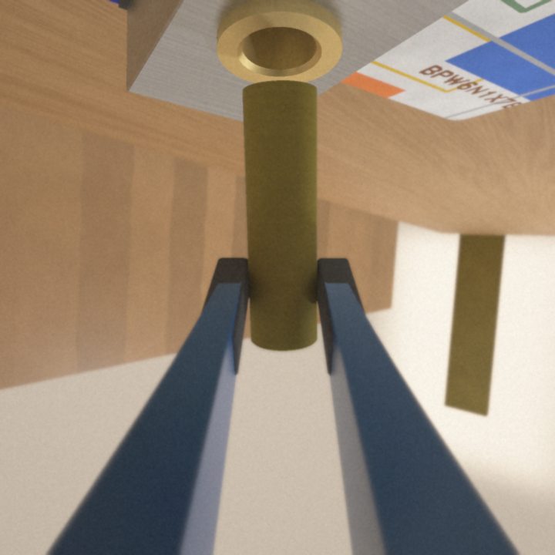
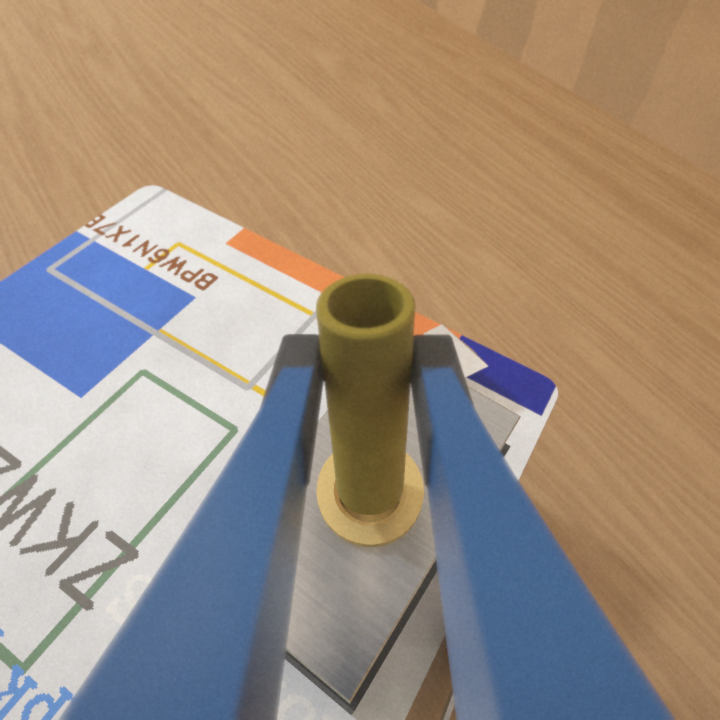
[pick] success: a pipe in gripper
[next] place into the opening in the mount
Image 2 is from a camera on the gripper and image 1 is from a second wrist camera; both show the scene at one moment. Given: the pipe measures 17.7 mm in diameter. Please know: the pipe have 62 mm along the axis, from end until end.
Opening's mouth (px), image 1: [279, 54]
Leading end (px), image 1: [279, 91]
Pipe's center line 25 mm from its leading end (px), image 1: [281, 198]
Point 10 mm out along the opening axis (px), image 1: [279, 95]
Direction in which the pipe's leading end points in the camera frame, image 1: [-0.02, -0.98, -0.19]
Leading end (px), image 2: [370, 483]
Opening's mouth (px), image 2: [370, 488]
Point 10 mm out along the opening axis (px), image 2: [370, 477]
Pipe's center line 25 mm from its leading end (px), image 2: [368, 426]
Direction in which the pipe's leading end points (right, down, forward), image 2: [0.03, 0.69, 0.72]
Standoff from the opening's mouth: 0.010 m
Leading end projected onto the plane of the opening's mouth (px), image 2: [370, 494]
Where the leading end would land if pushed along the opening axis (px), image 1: [279, 50]

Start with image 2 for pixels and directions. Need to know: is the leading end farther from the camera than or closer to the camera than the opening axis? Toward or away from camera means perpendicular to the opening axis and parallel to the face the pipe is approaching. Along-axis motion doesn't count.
Closer

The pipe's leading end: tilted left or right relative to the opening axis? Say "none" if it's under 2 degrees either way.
none

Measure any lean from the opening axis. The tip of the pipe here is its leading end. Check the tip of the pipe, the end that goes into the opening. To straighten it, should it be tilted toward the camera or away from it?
Away from it

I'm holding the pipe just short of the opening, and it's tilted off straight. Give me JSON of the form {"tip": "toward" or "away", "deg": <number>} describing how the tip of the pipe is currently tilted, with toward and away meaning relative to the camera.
{"tip": "toward", "deg": 13}
